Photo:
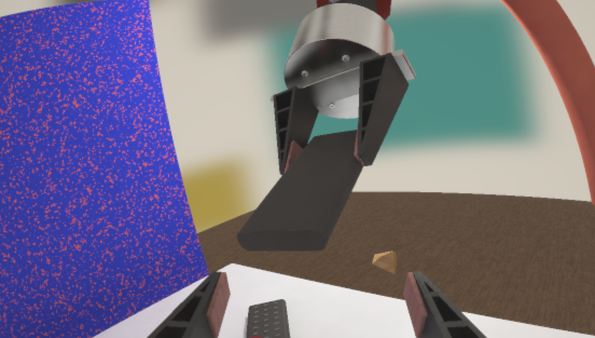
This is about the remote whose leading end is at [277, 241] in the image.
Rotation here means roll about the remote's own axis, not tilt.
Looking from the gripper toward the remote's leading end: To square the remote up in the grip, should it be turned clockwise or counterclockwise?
clockwise
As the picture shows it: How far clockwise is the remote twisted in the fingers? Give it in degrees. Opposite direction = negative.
+8
